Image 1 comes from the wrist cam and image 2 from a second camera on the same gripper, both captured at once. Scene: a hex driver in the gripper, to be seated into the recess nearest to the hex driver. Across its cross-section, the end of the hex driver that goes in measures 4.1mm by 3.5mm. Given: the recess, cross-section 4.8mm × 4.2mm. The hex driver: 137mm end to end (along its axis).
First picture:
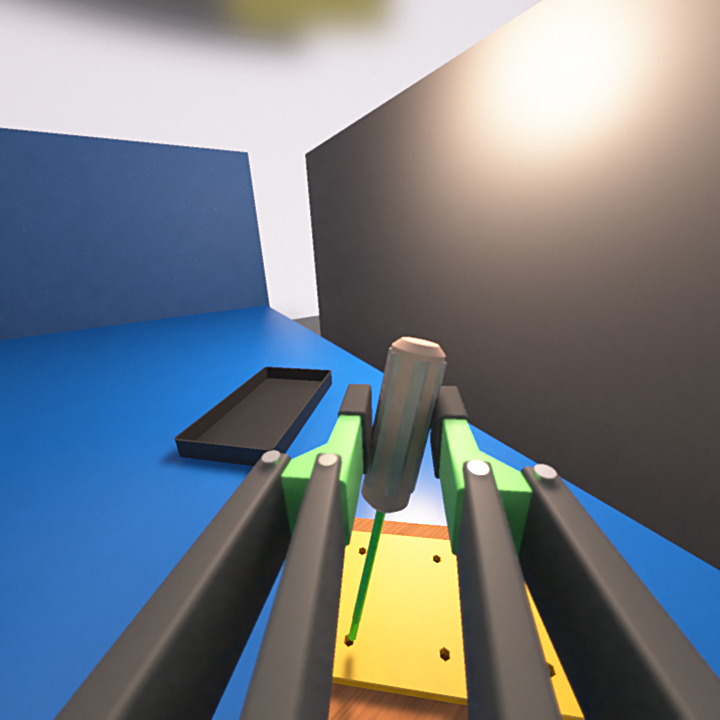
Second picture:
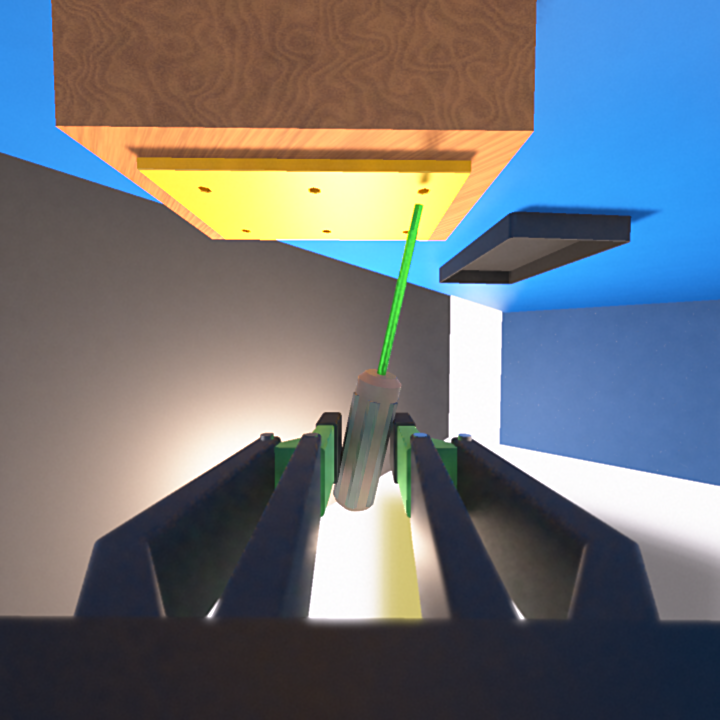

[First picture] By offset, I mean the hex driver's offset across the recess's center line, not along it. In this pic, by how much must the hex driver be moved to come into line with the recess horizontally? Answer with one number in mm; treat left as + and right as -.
+1.6 mm

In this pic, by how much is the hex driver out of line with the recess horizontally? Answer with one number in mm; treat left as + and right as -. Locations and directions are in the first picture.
-1.6 mm

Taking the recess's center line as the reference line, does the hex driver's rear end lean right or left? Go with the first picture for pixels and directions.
right

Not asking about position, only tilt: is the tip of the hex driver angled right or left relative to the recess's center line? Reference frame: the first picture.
left

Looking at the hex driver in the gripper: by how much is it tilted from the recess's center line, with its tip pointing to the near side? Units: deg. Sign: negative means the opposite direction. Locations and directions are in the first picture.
7

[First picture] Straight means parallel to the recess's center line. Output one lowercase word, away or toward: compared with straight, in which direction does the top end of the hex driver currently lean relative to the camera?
away

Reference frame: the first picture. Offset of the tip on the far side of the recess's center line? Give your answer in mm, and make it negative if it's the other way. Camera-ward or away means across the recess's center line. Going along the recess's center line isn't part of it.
-1.7

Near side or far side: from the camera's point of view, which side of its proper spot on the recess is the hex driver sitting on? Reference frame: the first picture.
Near side

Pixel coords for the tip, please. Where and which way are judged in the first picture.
[352, 636]

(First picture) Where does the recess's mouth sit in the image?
[348, 640]

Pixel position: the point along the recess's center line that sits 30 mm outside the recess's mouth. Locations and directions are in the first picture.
[345, 598]

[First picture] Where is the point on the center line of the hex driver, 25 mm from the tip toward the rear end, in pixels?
[362, 592]

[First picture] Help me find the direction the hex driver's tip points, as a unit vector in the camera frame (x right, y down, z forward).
[-0.19, 0.96, 0.20]

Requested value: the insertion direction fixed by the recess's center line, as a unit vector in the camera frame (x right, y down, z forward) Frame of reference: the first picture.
[0.03, 0.93, 0.36]

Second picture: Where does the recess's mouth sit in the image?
[423, 191]

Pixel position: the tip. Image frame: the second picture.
[419, 204]

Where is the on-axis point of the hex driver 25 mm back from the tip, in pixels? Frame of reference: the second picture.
[404, 269]

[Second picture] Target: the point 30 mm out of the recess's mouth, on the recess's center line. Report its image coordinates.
[423, 267]

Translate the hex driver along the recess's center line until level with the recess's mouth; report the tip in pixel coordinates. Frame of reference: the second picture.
[419, 189]

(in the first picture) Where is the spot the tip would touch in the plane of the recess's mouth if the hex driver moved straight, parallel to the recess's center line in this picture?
[352, 644]
